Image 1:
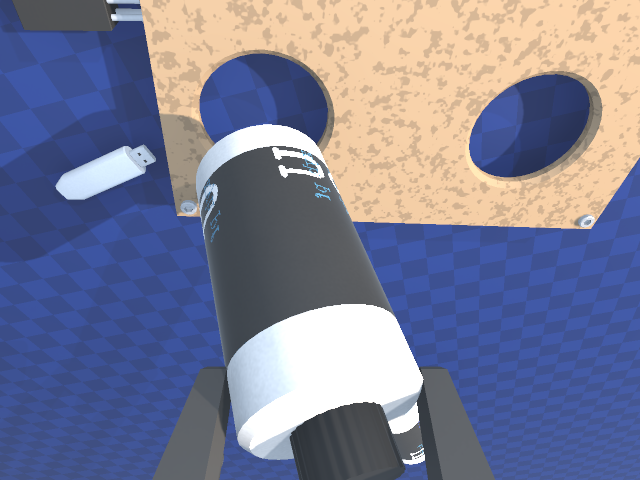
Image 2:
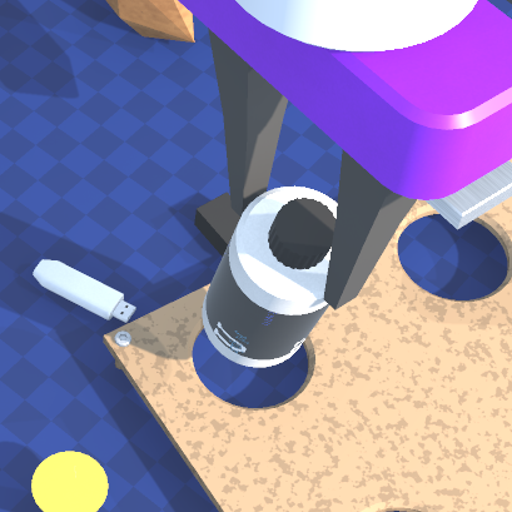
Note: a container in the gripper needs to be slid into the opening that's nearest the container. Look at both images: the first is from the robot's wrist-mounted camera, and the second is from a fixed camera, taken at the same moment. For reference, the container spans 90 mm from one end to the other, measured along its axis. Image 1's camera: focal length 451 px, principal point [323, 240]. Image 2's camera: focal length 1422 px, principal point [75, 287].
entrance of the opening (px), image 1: [264, 121]
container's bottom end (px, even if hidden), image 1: [260, 175]
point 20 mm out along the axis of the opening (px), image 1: [261, 152]
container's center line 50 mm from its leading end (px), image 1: [301, 309]
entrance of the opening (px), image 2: [251, 354]
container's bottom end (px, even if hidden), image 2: [254, 317]
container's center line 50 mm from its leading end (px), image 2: [281, 271]
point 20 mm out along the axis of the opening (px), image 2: [257, 326]
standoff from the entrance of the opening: 28.5 mm
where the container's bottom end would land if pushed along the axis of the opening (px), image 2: [245, 357]
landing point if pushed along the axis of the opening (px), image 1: [264, 127]
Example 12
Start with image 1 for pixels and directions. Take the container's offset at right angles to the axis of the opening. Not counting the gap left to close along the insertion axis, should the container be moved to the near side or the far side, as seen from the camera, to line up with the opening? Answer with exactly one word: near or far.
near
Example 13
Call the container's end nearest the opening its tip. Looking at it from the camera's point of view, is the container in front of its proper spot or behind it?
behind
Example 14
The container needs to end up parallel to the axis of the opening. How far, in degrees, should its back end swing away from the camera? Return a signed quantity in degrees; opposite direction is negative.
-4
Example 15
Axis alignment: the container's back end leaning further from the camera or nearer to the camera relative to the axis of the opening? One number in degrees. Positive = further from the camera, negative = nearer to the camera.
4
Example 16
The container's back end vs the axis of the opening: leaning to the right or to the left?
right
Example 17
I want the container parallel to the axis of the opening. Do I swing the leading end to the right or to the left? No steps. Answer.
right
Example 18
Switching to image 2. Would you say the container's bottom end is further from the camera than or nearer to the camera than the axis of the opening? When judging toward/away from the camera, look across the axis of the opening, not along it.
nearer
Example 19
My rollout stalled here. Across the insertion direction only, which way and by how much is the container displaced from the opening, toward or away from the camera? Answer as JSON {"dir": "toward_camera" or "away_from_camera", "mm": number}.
{"dir": "toward_camera", "mm": 1.9}
